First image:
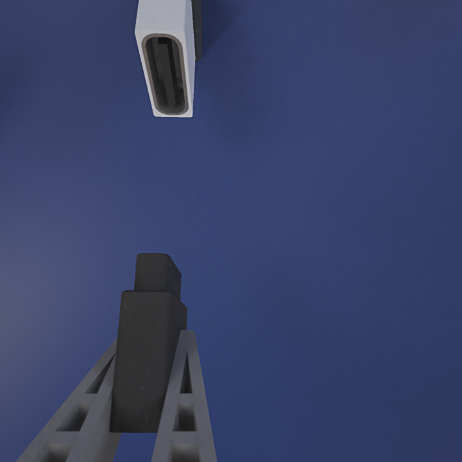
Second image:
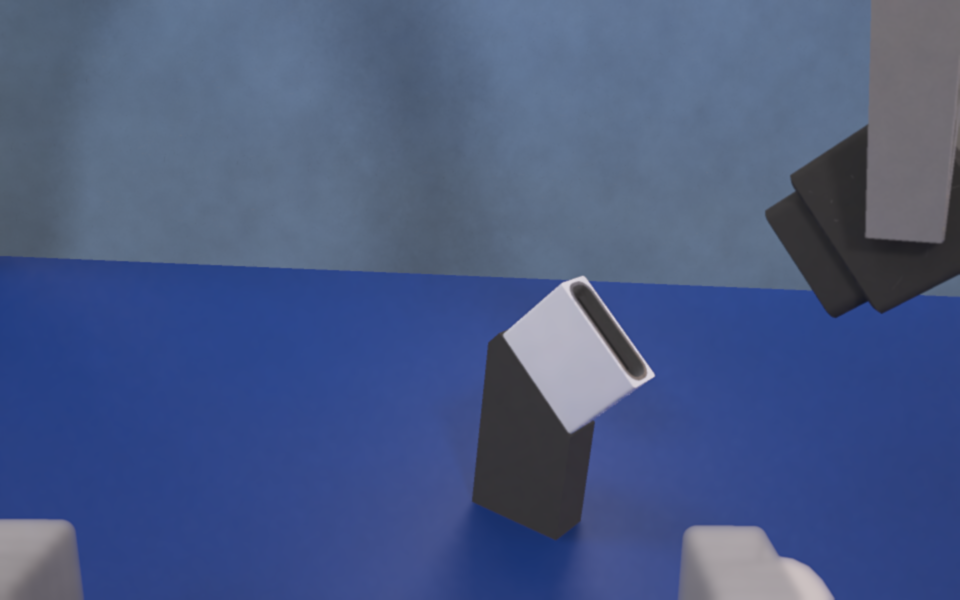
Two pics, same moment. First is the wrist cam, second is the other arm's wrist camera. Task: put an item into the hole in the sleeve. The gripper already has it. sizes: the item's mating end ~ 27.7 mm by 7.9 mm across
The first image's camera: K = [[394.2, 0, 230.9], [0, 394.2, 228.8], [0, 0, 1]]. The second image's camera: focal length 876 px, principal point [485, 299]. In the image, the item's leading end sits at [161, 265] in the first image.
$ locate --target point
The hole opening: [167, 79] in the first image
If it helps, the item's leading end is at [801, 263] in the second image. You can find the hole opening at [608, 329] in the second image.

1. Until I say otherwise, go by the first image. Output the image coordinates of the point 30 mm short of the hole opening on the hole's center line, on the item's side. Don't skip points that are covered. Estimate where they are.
[159, 172]

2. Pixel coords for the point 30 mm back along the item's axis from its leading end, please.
[154, 387]

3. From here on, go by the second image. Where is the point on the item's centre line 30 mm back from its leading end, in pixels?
[932, 187]

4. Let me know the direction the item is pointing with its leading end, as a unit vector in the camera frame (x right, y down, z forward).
[-0.65, 0.48, 0.59]

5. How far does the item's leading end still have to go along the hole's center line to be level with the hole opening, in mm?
49.5 mm

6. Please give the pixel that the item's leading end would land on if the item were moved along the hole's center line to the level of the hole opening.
[641, 377]

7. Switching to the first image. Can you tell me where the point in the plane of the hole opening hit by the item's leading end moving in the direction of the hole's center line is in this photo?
[172, 114]

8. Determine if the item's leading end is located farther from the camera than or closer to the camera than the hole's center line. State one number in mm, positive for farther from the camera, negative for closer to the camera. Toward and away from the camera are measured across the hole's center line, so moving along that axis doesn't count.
14.4

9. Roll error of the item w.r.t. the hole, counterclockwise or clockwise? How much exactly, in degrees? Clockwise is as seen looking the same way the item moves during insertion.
counterclockwise, 2 degrees

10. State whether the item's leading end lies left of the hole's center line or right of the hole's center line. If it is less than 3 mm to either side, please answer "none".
none

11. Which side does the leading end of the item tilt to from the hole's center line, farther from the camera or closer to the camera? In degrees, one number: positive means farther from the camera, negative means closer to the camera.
-5

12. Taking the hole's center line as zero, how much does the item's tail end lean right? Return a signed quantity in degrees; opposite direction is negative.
1

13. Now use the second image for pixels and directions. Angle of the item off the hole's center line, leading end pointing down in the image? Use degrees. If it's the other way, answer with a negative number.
-5
